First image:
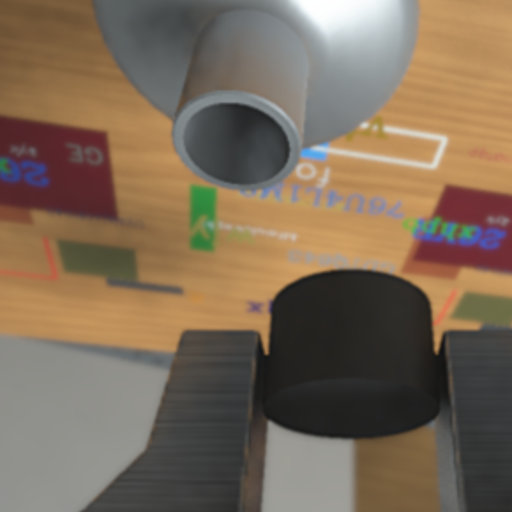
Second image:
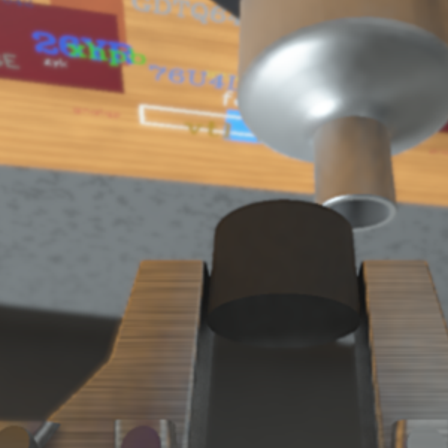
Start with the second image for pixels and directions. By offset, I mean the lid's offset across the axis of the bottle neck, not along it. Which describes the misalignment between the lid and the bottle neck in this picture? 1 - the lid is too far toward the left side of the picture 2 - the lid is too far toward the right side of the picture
1
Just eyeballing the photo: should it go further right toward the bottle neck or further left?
It should go further right.
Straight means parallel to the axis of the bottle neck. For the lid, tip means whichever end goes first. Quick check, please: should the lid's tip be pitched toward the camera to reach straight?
Yes
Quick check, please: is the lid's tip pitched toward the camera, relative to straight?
No
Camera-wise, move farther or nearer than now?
Farther
